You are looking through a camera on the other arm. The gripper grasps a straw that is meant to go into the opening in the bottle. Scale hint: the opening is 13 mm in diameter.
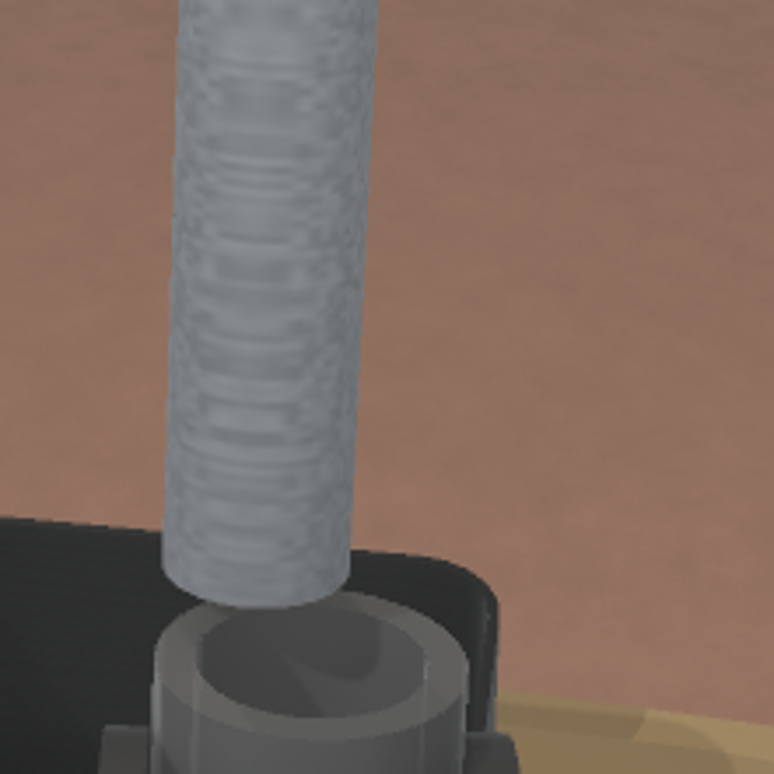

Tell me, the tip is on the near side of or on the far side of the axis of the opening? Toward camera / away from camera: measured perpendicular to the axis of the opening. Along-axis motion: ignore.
Far side
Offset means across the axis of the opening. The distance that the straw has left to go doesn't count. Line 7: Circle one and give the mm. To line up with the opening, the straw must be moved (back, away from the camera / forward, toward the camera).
Forward, toward the camera, 7.0 mm
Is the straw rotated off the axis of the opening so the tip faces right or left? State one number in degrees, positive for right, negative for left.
0
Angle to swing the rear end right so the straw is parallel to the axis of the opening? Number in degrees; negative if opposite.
0
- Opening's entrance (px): (311, 659)
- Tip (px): (256, 564)
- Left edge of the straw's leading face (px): (162, 560)
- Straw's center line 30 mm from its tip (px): (276, 64)
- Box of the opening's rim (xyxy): [194, 605, 428, 718]
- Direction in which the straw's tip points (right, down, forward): [-0.03, 0.96, 0.27]
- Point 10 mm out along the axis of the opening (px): (319, 493)
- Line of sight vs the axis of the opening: 62°
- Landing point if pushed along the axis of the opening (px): (254, 598)
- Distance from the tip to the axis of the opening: 7.7 mm
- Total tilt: 0°
